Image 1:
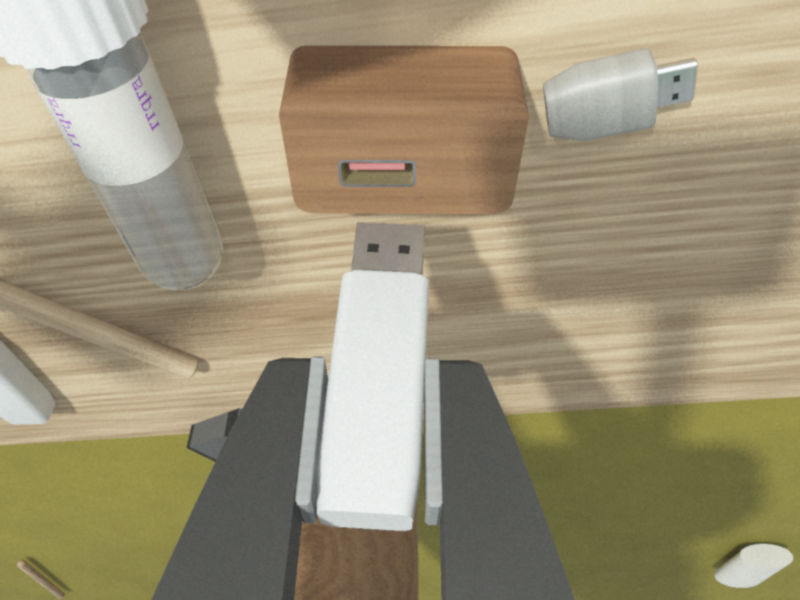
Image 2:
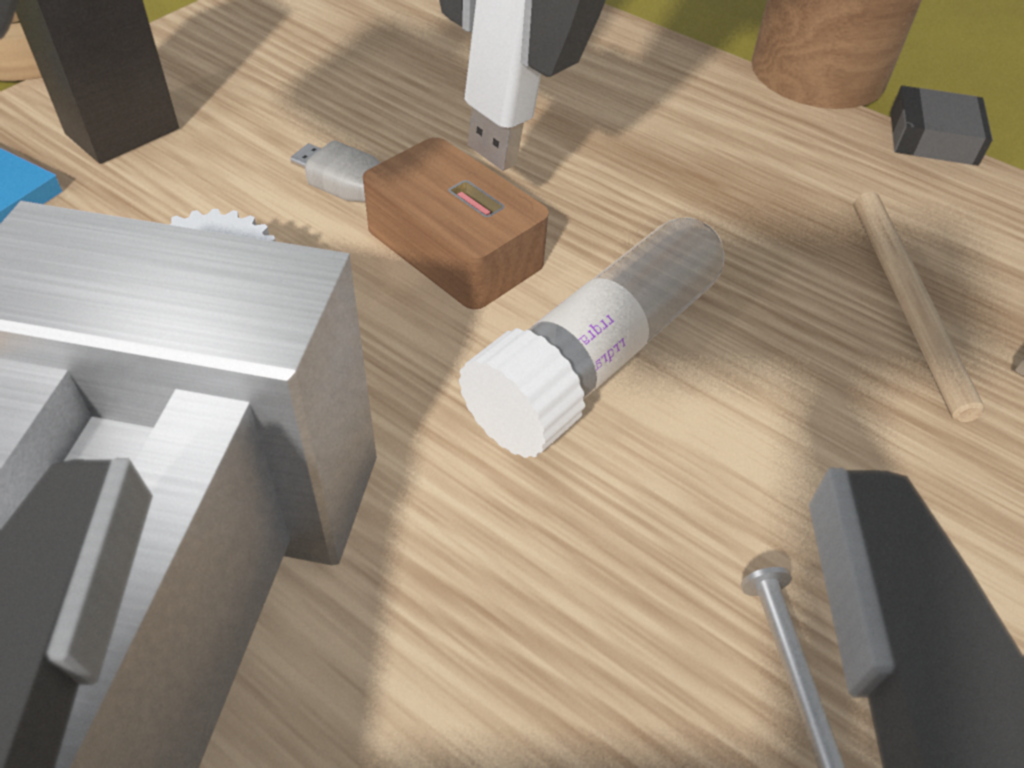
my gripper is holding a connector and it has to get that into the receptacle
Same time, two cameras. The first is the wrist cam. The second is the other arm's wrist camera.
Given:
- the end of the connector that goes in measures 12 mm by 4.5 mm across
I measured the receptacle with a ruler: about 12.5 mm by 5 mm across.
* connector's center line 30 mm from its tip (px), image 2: x=510, y=30
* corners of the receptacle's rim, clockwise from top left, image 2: x=449, y=190, x=465, y=181, x=503, y=206, x=487, y=216
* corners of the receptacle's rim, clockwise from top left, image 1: x=340, y=162, x=412, y=162, x=412, y=184, x=342, y=184
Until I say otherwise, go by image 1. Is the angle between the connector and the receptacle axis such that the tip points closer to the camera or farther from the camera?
closer
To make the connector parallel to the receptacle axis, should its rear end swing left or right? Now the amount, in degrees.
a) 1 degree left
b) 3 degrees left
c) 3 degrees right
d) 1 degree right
c
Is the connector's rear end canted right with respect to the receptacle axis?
no
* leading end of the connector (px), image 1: x=391, y=230
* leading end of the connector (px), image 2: x=491, y=155
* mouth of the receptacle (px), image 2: x=476, y=198
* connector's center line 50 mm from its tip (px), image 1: x=365, y=519
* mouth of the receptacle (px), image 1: x=377, y=173
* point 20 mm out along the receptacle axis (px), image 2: x=477, y=122
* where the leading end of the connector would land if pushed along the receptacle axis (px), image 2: x=490, y=180
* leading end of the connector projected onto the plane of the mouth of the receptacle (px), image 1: x=391, y=202
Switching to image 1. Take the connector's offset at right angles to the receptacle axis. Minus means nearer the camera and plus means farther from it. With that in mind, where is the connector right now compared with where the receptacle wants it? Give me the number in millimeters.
+6.9 mm
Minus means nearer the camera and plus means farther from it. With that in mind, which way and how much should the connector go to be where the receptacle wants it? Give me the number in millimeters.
-6.9 mm
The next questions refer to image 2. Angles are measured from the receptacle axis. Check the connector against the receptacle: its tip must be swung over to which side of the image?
Right
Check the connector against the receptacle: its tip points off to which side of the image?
Left
